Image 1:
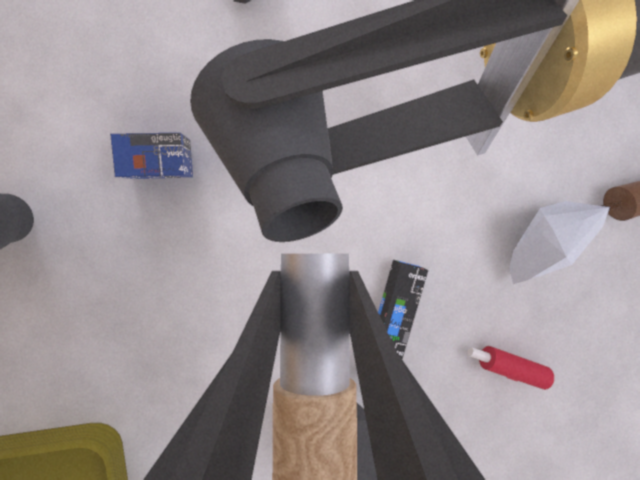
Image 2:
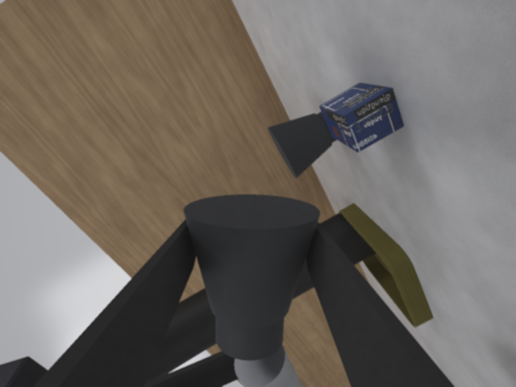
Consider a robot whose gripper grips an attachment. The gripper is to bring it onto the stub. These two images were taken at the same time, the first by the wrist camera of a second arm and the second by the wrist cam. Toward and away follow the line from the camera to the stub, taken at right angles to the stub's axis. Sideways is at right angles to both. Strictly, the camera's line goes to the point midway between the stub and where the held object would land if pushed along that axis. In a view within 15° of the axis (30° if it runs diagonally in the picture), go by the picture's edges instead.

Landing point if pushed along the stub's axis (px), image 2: (257, 349)
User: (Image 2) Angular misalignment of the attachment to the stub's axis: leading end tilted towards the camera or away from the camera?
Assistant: Towards
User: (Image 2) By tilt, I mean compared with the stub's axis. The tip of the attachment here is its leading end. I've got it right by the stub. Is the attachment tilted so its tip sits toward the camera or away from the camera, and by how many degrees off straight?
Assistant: Tip toward the camera, 10°
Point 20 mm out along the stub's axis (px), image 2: (245, 334)
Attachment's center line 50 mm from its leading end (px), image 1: (266, 121)
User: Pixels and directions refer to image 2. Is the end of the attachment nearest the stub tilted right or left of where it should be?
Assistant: left
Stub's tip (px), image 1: (315, 253)
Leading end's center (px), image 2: (249, 336)
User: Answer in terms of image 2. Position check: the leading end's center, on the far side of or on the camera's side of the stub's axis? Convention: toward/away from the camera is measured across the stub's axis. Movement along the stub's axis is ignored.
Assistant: Far side
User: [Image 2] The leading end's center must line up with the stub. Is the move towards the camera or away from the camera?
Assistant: Towards
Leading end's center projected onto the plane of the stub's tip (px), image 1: (303, 253)
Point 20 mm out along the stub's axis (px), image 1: (315, 200)
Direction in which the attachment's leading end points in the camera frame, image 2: [-0.02, 0.98, 0.20]
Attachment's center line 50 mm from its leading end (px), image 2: (251, 235)
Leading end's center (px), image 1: (303, 221)
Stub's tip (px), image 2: (259, 358)
